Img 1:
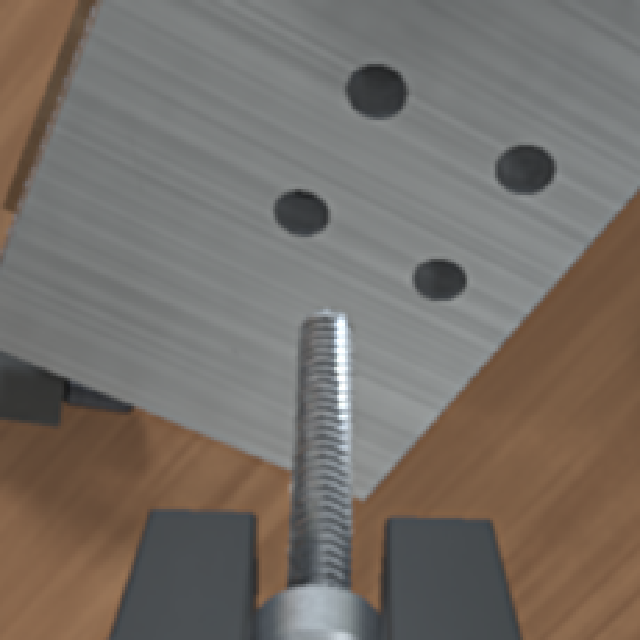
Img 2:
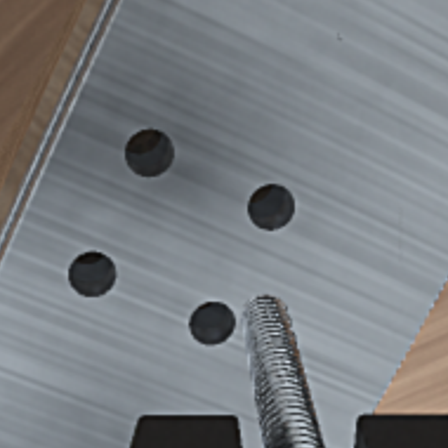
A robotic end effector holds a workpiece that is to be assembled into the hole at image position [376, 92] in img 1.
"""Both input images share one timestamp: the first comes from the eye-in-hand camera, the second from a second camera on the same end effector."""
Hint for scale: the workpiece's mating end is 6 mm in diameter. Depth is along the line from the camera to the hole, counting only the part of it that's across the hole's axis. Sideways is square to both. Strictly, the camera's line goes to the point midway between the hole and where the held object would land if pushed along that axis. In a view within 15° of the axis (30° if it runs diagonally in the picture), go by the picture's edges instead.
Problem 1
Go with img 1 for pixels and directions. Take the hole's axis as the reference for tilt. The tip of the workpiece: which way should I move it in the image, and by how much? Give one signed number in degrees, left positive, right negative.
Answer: -5°
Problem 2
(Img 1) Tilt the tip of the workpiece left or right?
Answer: Right
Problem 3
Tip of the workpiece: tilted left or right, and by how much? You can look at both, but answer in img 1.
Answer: Left by 5°
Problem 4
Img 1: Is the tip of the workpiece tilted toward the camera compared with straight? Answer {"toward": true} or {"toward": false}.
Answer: {"toward": false}
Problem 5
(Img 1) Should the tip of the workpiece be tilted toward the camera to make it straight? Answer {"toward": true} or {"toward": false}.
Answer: {"toward": true}
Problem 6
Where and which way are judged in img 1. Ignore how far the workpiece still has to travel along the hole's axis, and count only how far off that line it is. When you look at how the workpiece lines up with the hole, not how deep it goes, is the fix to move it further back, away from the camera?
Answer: No
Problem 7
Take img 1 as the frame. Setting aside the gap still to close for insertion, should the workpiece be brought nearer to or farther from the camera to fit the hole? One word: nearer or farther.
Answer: nearer
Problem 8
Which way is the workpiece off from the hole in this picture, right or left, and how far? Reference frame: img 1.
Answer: Left, 1.2 mm
